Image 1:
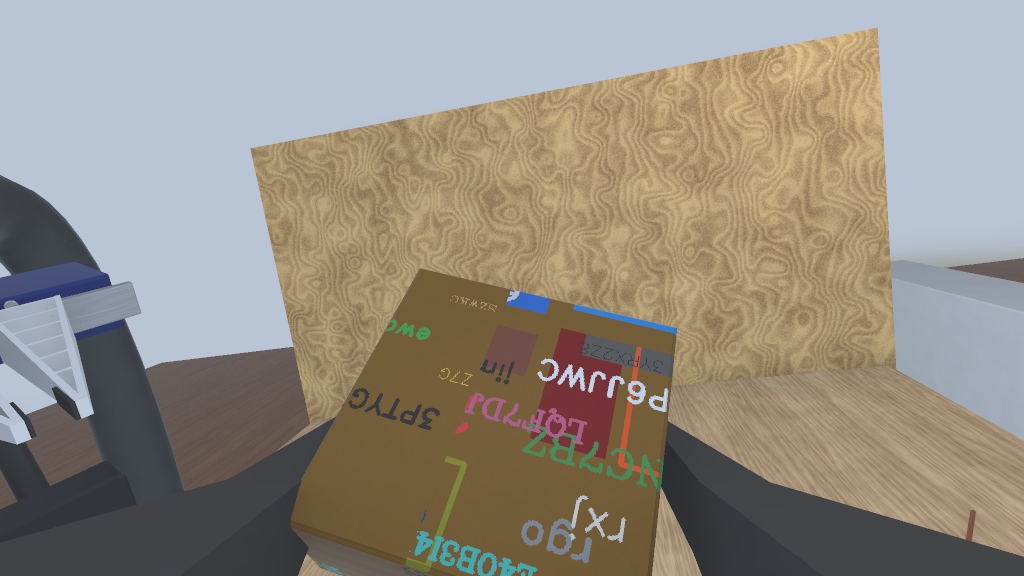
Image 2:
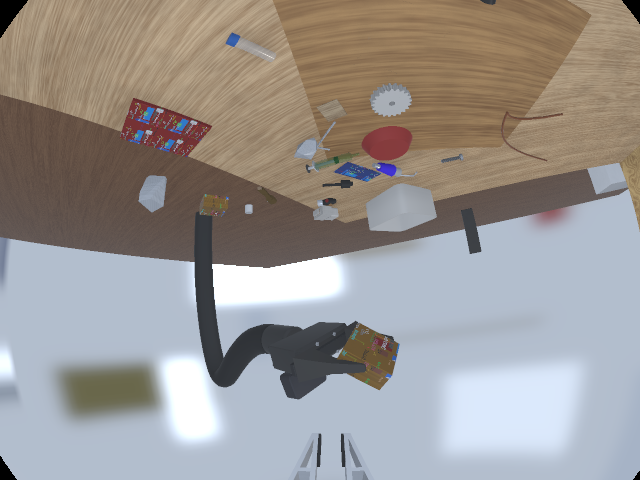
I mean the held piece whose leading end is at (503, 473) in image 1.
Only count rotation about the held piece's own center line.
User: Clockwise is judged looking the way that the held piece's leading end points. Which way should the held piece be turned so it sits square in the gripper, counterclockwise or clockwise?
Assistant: Counterclockwise

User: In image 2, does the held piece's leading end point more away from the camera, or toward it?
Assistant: Toward

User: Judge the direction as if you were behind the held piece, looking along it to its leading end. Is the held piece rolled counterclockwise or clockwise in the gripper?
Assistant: Clockwise
